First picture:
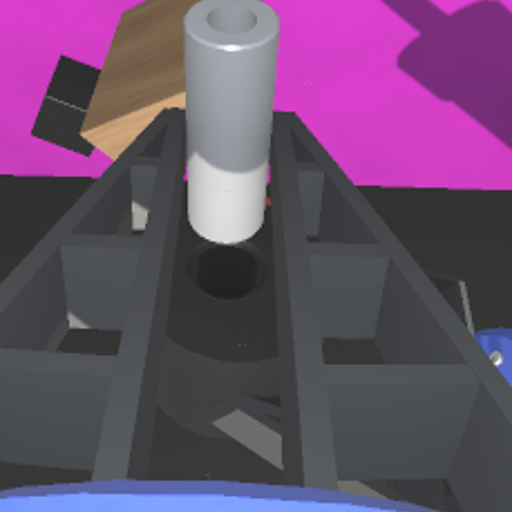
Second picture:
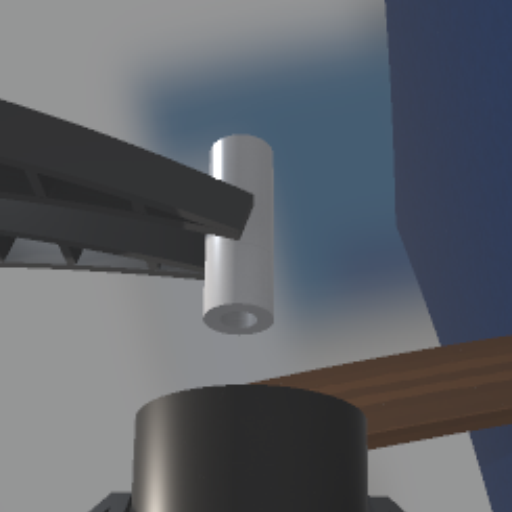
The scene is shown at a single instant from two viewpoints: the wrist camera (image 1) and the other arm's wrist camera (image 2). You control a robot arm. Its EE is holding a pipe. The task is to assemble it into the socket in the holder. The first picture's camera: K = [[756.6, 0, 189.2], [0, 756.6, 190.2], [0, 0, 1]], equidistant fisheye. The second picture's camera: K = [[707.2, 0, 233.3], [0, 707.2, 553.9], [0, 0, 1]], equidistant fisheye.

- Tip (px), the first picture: (226, 213)
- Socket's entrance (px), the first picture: (227, 267)
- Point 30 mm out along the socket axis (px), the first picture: (234, 180)
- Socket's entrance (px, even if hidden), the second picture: (260, 427)
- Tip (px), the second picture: (238, 319)
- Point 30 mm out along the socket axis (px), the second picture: (261, 297)
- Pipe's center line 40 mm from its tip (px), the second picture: (241, 176)
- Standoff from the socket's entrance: 25.2 mm
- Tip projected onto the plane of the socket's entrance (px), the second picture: (236, 429)
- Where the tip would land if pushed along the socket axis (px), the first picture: (220, 284)

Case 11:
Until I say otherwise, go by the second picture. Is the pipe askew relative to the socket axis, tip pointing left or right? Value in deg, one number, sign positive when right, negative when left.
0.1

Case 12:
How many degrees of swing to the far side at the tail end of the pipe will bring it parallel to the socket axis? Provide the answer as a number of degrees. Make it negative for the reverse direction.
-1.4

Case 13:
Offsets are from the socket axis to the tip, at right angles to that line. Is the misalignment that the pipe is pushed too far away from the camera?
Yes

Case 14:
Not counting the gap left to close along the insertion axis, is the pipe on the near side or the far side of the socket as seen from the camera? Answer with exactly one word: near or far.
far

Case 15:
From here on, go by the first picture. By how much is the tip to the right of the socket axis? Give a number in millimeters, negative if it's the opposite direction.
-1.2

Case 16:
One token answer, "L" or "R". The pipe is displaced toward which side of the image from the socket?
L
